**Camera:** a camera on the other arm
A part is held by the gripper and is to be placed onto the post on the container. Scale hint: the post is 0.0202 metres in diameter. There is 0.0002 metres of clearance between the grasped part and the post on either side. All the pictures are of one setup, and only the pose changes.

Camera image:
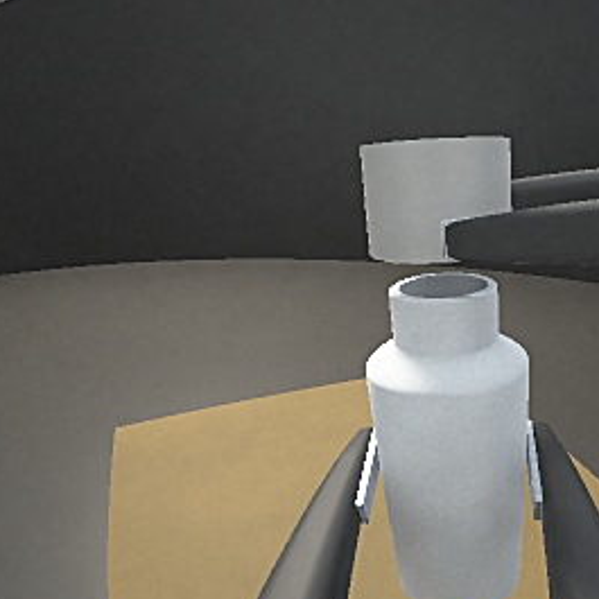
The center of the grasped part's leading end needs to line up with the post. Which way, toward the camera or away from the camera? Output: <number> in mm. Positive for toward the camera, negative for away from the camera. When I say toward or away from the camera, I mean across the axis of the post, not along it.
-0.1

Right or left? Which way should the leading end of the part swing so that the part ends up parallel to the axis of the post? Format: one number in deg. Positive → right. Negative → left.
0

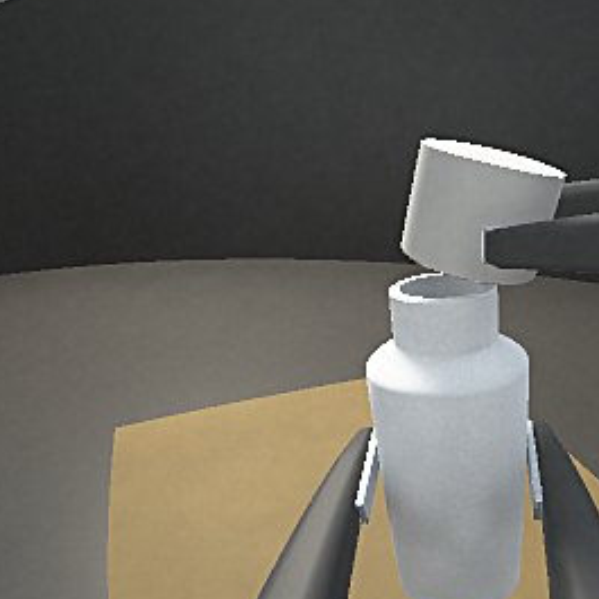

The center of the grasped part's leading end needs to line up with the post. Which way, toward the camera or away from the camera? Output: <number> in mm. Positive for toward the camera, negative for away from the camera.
2.1

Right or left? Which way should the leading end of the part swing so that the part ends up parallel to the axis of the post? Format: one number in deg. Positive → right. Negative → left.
15

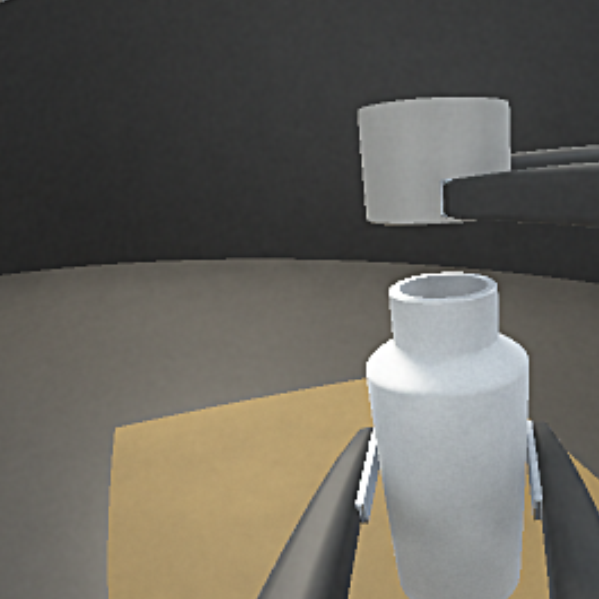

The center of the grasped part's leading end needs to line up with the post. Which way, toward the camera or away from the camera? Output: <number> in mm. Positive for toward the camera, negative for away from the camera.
0.0

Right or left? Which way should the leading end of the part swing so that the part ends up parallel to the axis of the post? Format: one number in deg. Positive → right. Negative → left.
0

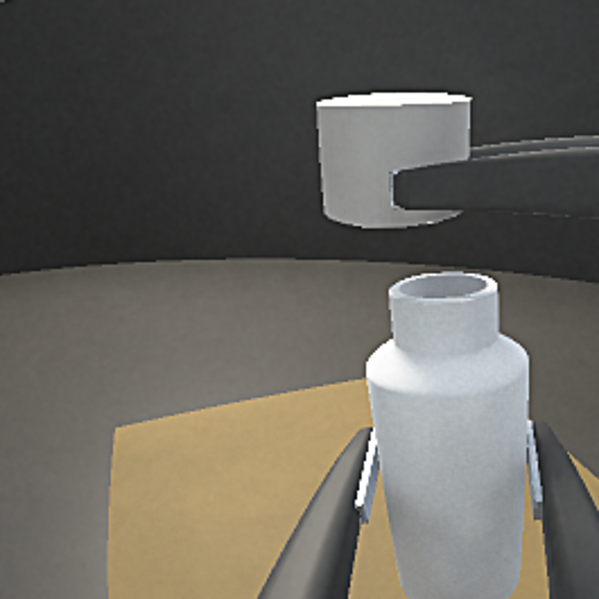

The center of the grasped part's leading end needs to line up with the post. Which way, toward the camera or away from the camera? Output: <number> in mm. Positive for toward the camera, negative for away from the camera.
2.1

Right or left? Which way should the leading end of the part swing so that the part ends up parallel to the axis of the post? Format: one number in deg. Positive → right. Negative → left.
3

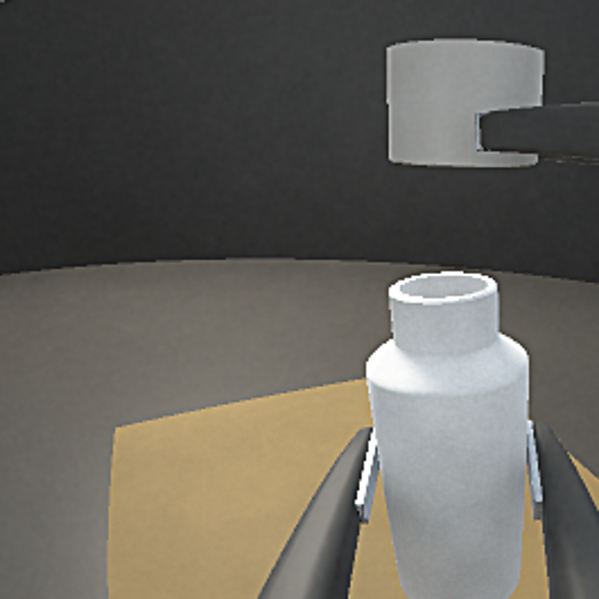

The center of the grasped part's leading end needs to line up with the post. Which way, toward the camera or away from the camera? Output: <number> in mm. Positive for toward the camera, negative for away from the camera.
-0.1

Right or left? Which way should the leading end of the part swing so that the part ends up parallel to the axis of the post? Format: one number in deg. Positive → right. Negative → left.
4

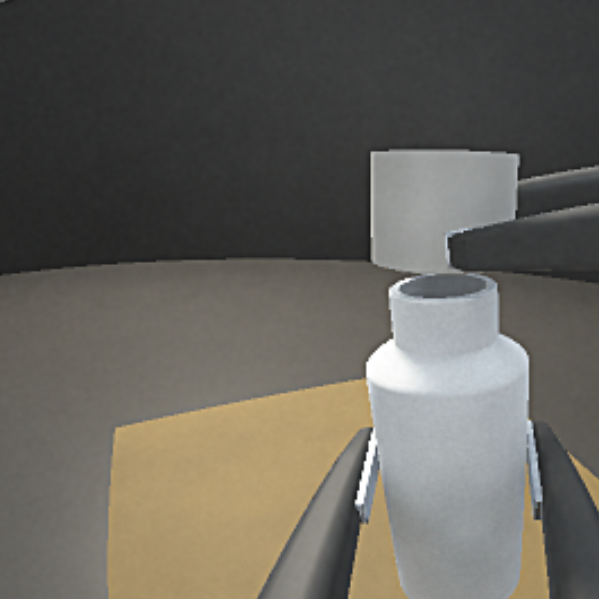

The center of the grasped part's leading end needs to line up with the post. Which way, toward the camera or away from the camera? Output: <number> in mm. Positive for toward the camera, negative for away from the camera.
-0.1

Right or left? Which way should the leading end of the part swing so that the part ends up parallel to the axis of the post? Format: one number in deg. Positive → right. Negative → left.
4

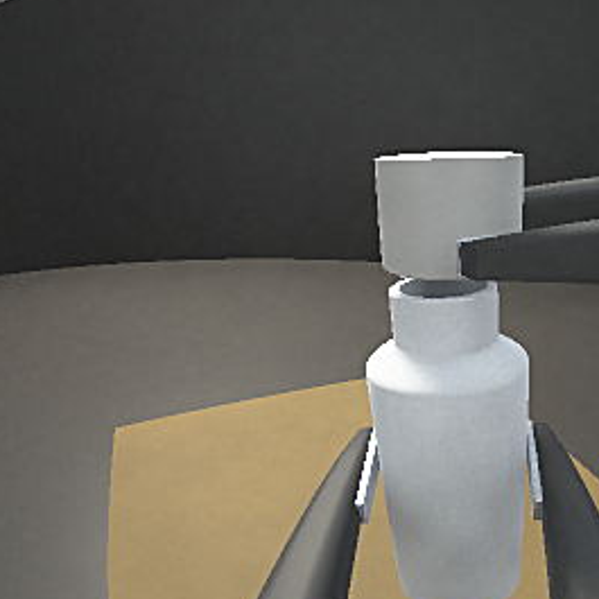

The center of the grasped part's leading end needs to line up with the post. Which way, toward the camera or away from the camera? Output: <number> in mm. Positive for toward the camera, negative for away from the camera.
0.9

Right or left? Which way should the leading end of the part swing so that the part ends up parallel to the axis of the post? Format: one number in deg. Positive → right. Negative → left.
1

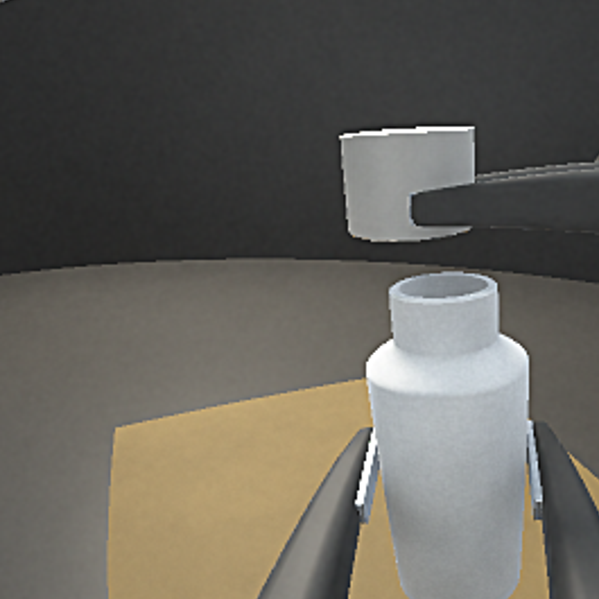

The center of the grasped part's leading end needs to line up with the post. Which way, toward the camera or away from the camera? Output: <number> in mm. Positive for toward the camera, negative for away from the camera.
12.9

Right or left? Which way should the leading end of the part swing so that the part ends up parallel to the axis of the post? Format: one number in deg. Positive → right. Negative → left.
1
